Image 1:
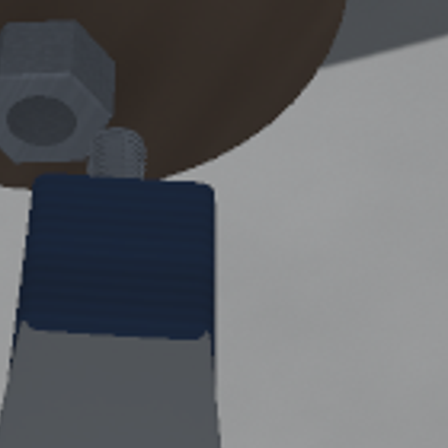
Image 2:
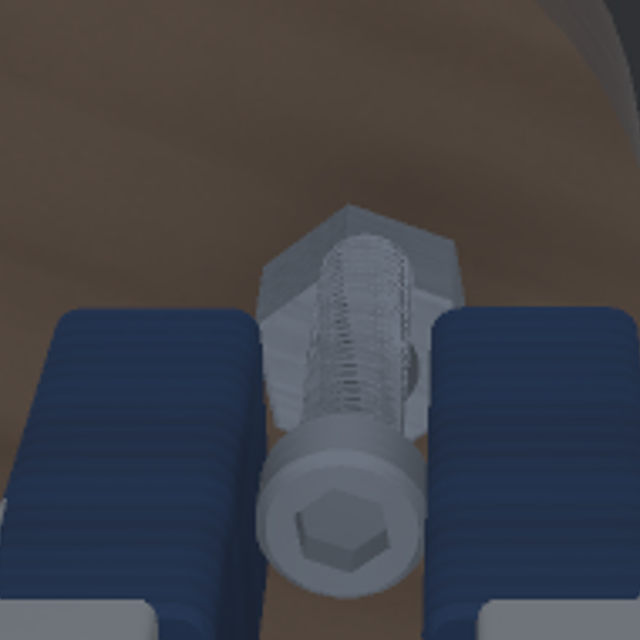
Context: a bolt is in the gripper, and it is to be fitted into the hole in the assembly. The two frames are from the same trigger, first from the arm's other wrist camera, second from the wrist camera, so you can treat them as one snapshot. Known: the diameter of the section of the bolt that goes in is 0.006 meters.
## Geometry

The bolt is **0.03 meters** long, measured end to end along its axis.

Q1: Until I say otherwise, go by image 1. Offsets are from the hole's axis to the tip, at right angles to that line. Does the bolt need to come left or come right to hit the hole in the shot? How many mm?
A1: Left, 8 mm

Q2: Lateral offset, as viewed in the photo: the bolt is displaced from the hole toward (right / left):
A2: Right

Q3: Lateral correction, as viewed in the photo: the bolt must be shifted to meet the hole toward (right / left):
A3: Left
